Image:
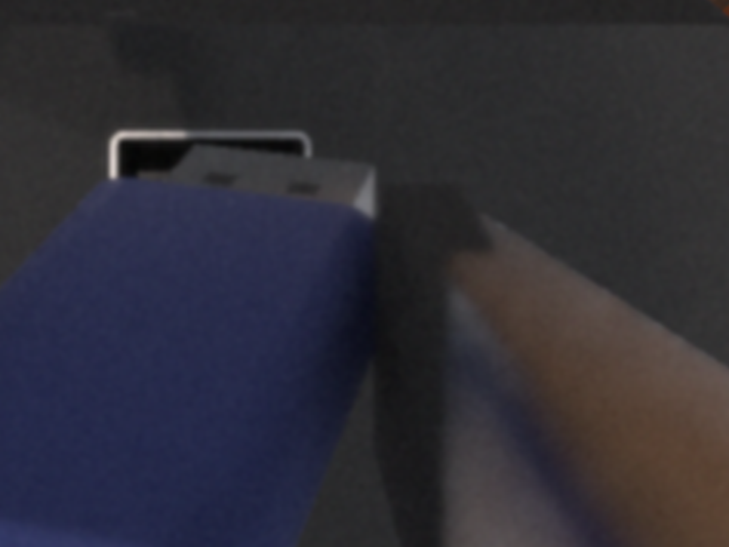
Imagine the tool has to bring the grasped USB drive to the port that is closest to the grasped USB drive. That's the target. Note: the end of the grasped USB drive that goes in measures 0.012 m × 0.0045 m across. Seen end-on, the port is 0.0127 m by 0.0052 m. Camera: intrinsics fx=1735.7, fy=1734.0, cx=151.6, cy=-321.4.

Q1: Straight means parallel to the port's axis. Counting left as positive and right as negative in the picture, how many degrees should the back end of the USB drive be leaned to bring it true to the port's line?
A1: -17.6°
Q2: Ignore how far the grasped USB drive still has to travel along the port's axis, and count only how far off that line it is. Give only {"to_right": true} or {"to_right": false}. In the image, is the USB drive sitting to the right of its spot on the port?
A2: {"to_right": true}
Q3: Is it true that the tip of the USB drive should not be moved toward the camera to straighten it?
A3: No
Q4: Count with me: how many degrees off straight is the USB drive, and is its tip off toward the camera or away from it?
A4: 2.7 degrees, away from the camera.
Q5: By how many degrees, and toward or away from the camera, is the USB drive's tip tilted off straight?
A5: 2.7 degrees, away from the camera.
